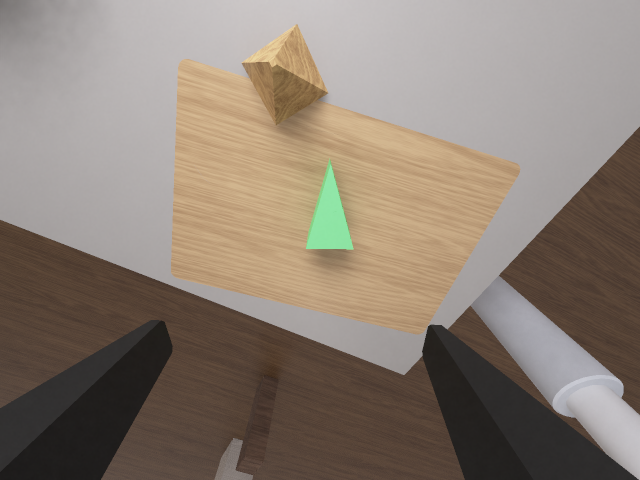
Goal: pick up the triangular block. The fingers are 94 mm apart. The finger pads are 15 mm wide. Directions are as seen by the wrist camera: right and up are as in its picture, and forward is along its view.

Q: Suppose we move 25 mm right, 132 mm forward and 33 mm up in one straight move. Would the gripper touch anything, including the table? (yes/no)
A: no
